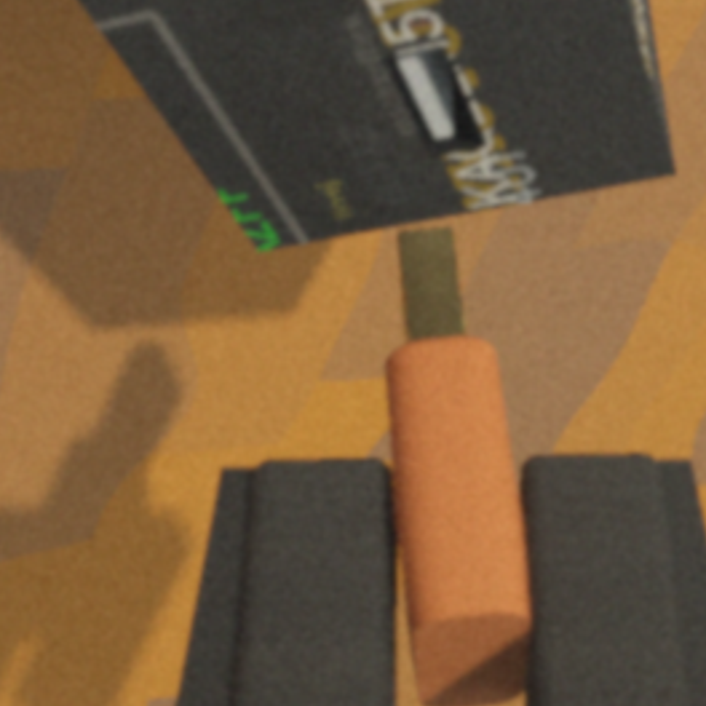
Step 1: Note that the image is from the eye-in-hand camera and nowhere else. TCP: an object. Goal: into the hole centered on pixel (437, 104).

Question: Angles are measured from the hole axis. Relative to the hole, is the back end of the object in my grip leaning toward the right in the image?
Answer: Yes

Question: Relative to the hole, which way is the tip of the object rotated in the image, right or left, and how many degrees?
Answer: Left, 5 degrees

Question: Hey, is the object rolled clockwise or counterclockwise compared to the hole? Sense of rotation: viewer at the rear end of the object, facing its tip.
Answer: Clockwise

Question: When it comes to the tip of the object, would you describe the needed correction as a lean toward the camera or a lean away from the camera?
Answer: Toward
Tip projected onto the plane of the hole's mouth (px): [426, 223]
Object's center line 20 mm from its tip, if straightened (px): [427, 503]

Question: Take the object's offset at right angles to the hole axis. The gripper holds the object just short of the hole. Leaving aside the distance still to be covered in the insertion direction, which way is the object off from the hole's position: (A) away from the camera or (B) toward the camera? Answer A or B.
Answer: A

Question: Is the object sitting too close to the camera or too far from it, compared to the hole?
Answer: Too far
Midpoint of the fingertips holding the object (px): [456, 496]
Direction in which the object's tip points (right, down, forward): [-0.10, -0.73, 0.67]
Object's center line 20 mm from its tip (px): [452, 499]
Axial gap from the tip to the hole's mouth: 5 mm
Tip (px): [426, 270]
